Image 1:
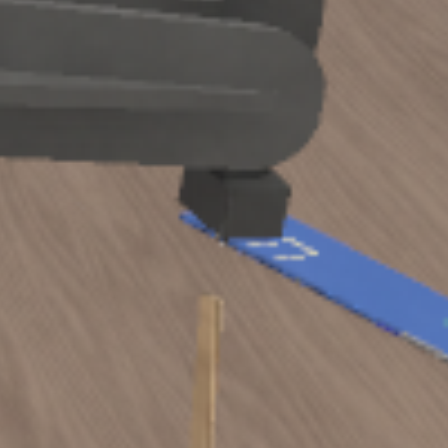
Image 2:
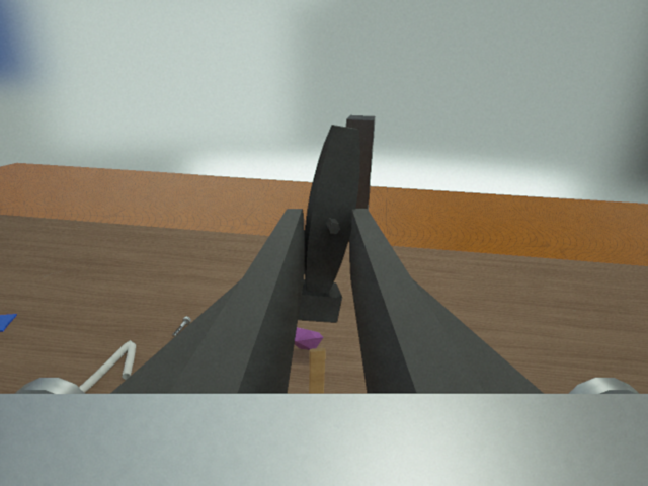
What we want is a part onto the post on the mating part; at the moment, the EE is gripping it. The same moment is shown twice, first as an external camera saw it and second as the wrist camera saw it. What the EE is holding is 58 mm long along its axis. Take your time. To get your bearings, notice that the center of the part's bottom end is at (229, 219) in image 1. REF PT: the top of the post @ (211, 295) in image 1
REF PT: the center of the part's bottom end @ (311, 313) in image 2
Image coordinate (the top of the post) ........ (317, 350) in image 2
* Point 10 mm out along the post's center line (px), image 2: (318, 323)
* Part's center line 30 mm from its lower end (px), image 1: (264, 45)
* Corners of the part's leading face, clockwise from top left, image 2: (287, 302), (331, 306), (337, 323), (289, 320)
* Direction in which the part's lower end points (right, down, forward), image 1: [-0.11, 0.92, 0.37]
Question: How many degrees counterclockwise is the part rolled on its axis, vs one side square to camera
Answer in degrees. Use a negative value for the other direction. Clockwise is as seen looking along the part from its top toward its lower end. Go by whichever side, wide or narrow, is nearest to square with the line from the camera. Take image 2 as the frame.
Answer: 12
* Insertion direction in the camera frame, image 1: [-0.02, 0.97, 0.26]
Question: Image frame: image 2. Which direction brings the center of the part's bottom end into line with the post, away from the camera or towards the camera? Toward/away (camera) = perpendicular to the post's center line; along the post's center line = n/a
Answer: Towards
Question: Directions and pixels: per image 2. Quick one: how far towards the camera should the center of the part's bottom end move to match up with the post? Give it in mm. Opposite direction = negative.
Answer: 3
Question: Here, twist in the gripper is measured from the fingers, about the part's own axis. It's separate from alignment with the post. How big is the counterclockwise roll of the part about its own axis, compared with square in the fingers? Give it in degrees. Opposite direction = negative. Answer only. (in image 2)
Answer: 9
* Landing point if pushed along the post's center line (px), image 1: (223, 290)
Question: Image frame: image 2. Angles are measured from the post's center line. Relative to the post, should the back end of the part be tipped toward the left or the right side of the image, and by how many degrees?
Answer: Toward the left side, 8 degrees
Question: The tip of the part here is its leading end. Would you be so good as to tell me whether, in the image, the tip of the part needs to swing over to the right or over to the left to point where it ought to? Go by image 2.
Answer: It needs to swing 8° over to the right.
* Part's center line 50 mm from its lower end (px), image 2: (340, 154)
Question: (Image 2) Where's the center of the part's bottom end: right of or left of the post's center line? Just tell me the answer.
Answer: Left
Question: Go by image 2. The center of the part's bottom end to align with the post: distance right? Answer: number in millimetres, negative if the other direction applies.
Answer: 2
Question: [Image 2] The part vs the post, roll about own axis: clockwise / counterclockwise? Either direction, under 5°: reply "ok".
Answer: ok
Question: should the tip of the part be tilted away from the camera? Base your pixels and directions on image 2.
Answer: yes
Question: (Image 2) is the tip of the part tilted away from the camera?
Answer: no
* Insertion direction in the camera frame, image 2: [-0.03, 0.93, 0.37]
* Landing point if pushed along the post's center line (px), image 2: (311, 344)
